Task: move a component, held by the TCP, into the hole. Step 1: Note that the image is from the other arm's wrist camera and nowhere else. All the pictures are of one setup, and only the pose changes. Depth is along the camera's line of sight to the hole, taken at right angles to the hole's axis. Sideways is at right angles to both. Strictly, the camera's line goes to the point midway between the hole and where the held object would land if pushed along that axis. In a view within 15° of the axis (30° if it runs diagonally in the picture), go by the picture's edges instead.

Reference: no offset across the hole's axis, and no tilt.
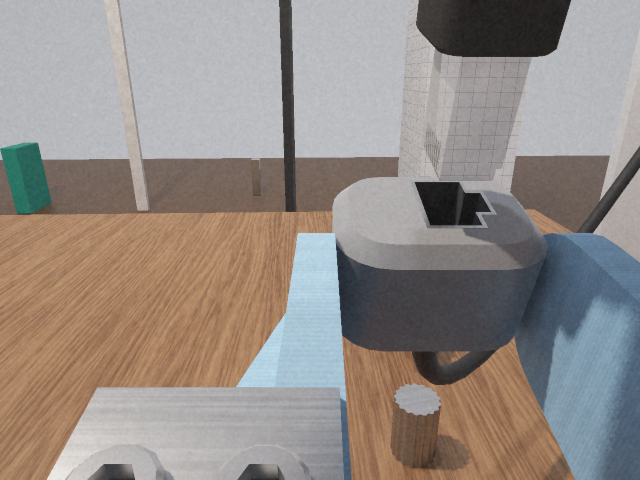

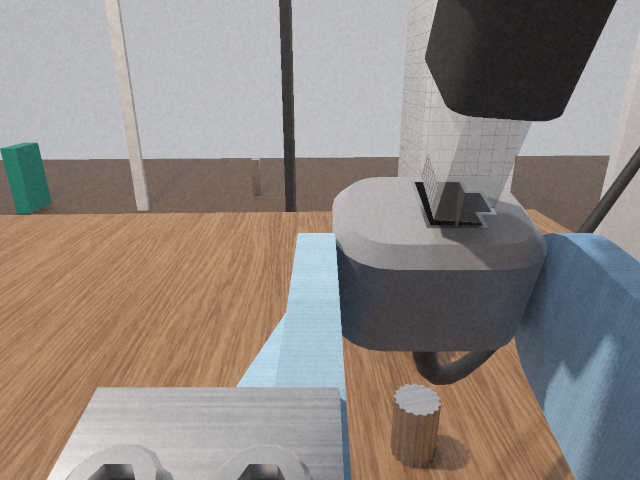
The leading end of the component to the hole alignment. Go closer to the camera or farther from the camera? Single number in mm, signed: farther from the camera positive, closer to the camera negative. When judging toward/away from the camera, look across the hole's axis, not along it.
2
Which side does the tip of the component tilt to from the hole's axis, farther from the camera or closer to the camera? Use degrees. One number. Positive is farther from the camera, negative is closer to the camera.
4.8
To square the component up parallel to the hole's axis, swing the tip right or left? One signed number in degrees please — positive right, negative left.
5.9
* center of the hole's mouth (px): (445, 202)

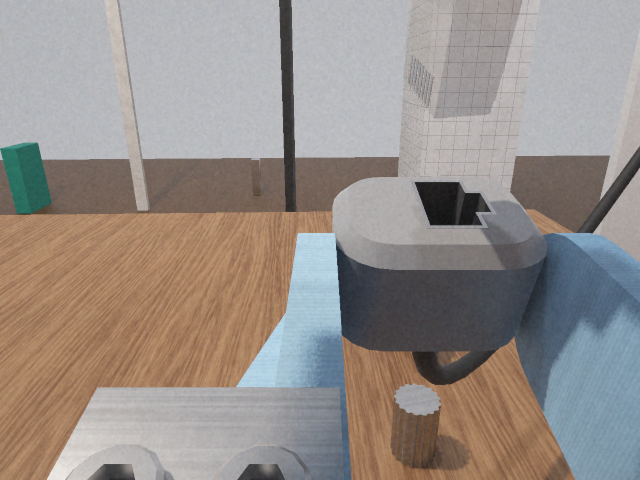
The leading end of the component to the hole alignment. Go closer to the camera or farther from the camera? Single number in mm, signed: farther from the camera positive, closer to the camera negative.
1
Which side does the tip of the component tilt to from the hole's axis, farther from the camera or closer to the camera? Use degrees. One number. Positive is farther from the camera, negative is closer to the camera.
5.1
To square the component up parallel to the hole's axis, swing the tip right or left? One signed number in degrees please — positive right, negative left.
1.6
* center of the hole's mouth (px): (445, 202)

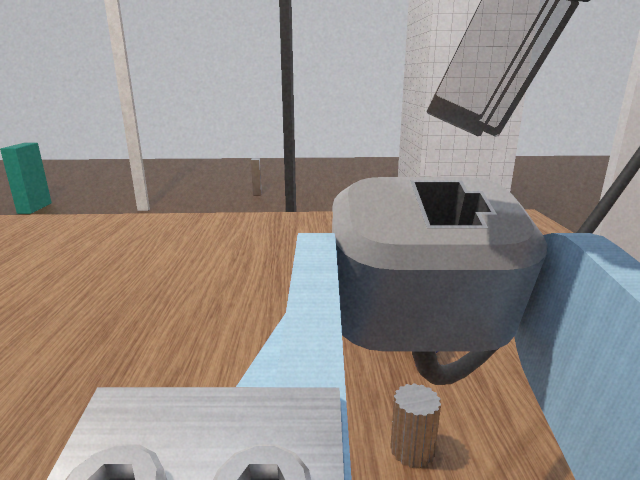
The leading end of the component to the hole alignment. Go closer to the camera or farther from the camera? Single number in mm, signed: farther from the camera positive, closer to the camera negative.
1
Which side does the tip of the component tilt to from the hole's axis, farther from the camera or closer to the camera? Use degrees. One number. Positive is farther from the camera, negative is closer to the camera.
-6.4
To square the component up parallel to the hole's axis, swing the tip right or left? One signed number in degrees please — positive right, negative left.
17.7
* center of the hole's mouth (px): (445, 202)

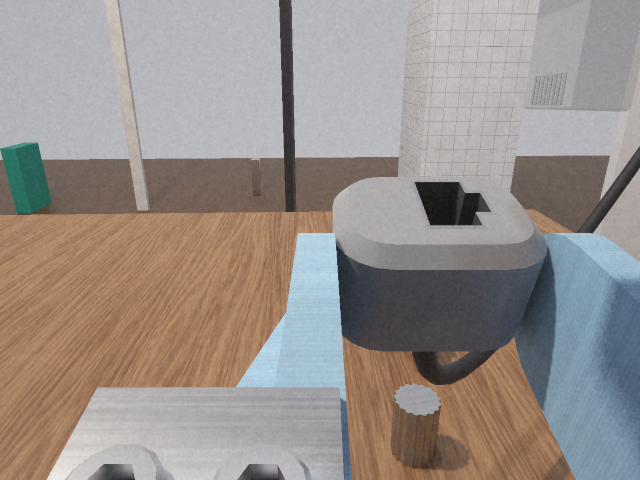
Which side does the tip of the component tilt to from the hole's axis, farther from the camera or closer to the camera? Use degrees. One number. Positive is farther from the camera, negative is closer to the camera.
-17.7
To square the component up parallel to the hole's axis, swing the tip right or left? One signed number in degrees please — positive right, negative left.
-6.3
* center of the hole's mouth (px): (445, 202)

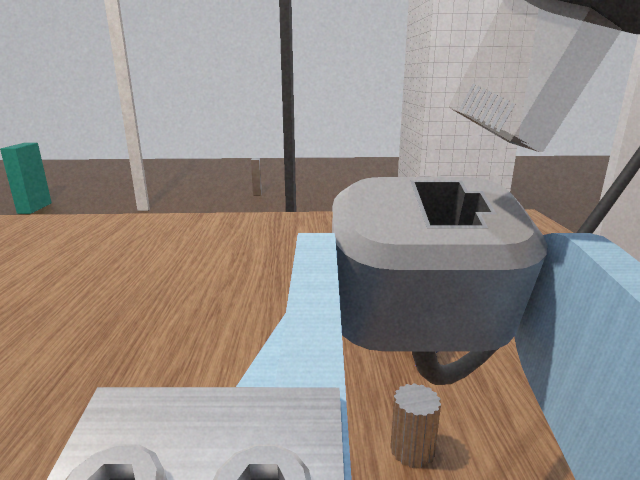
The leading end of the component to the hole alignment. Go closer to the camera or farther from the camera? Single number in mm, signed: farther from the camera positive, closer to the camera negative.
-2
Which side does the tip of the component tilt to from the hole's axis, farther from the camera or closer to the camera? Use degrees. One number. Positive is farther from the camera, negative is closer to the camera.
-13.9
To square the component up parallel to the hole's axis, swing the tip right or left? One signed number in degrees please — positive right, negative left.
17.1
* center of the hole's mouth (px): (445, 202)

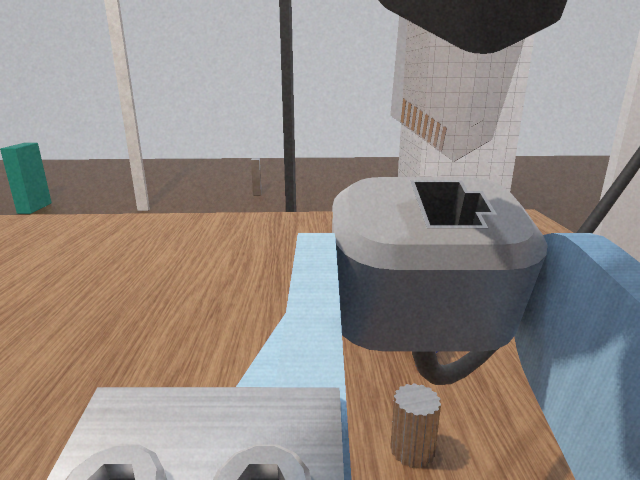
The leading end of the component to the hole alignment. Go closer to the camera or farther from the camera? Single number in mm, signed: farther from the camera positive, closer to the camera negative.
0
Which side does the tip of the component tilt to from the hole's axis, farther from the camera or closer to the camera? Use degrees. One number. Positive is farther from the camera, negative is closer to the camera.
16.6
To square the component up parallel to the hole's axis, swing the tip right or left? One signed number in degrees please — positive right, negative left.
1.9
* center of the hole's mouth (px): (445, 202)

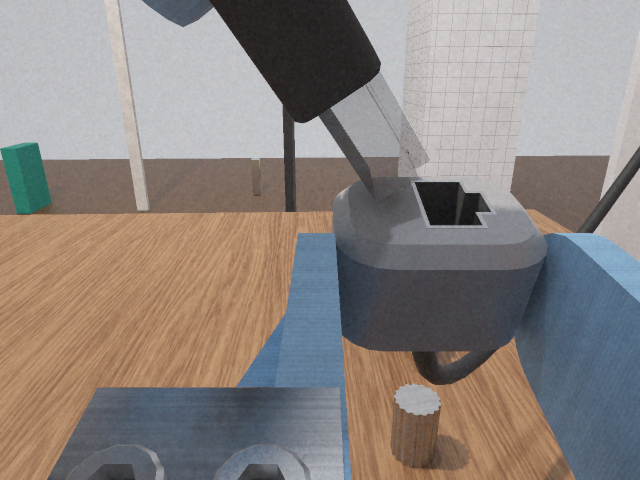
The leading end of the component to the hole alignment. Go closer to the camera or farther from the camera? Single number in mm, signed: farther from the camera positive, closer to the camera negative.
-2
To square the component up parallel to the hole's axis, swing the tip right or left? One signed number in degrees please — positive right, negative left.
-33.4
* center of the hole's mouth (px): (445, 202)
